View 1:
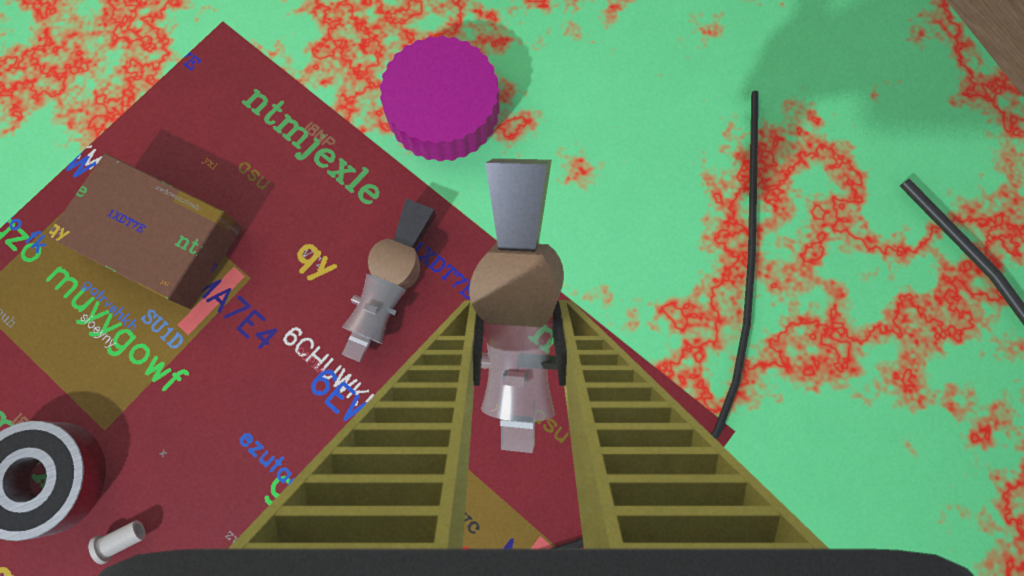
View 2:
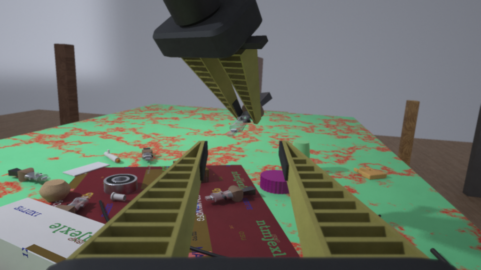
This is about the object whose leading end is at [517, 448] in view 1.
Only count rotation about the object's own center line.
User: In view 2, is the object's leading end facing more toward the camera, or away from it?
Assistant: toward

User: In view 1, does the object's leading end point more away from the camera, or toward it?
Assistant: away

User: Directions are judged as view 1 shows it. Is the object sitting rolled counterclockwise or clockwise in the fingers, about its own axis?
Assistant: clockwise
